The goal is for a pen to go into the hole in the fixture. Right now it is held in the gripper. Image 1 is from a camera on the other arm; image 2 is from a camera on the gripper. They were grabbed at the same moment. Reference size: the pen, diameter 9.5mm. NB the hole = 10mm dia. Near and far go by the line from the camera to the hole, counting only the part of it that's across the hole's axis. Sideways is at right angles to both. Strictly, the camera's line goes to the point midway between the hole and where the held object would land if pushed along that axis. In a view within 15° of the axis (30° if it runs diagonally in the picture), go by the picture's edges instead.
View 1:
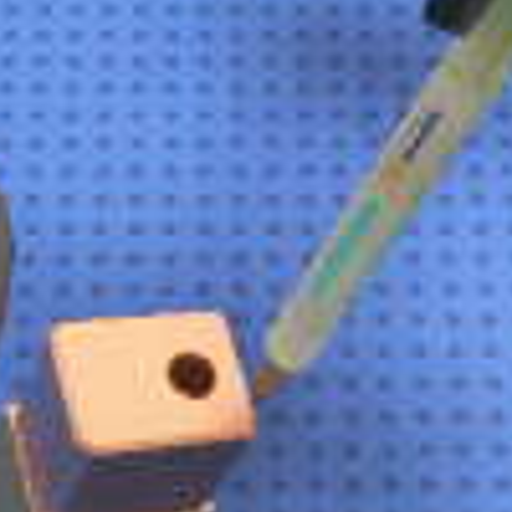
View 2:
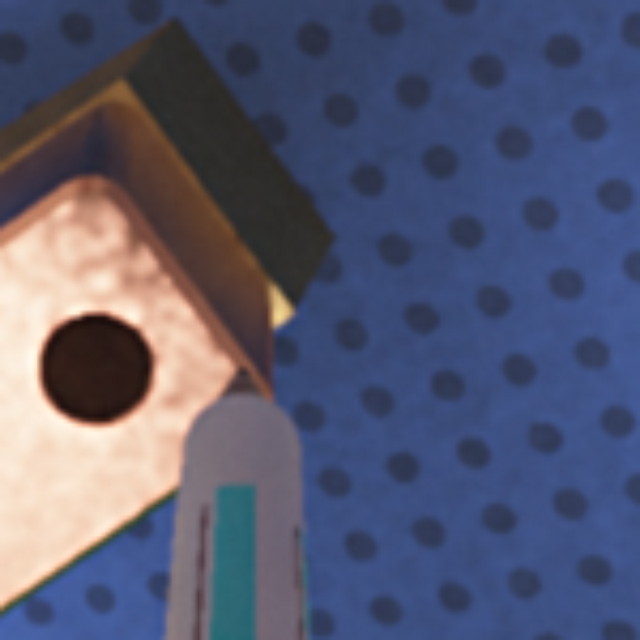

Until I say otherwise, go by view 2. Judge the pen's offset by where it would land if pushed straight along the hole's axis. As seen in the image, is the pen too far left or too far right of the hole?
Too far right
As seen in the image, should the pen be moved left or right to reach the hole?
Left
